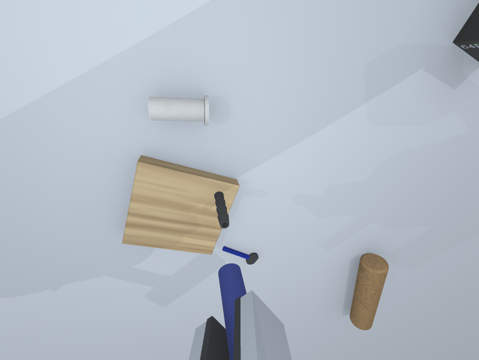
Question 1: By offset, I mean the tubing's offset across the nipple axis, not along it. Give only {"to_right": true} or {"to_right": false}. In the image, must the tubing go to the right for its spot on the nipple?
{"to_right": true}
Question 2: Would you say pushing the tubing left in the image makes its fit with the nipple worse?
Yes
